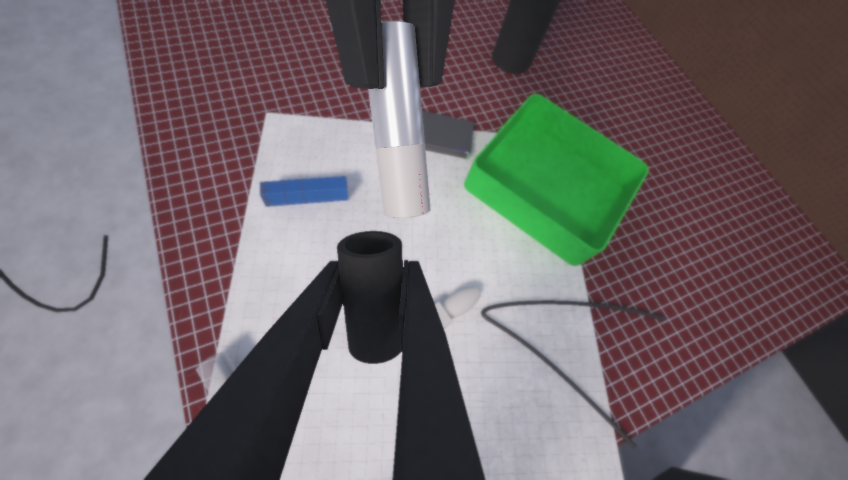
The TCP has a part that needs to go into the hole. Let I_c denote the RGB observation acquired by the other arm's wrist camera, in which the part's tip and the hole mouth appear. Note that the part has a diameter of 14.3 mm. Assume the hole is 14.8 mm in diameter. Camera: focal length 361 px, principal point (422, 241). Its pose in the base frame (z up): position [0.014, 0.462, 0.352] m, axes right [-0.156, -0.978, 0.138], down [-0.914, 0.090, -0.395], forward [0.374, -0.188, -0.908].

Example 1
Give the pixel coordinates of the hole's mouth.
(369, 243)
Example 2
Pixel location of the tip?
(407, 213)
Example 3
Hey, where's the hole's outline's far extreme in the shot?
(370, 233)
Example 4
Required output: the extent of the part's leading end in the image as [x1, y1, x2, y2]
[384, 207, 430, 218]
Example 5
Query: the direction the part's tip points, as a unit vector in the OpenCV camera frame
[0.09, 0.95, 0.29]
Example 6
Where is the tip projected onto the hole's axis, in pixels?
(368, 219)
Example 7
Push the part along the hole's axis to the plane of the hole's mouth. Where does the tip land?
(408, 235)
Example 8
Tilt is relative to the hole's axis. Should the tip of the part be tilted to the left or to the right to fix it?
The tip should be tilted to the left.
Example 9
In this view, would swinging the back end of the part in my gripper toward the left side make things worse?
Yes
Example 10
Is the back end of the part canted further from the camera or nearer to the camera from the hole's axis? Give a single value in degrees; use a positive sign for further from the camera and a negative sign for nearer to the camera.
8.8
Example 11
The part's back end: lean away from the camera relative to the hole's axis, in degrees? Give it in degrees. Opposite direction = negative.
8.8
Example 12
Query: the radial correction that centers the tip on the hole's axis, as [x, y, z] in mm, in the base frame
[-2.1, 12.2, 1.8]
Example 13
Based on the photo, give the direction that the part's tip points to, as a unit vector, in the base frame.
[-0.77, -0.06, -0.63]
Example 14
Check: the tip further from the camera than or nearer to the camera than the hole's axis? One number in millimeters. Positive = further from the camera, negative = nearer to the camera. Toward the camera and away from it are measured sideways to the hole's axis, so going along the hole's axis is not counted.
4.1
